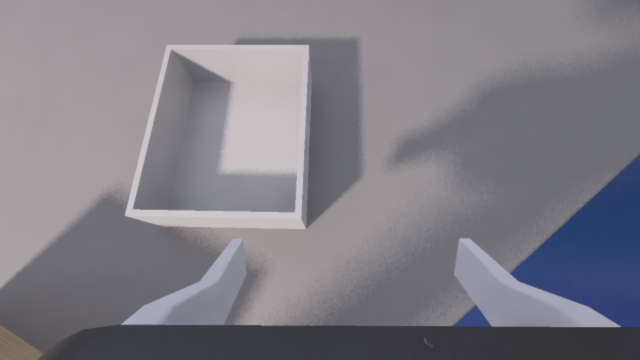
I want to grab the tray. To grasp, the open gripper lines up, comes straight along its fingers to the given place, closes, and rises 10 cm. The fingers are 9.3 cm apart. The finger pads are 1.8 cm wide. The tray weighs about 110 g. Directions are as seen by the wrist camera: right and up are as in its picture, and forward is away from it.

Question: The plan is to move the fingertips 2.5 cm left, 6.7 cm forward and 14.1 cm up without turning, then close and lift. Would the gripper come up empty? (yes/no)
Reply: yes
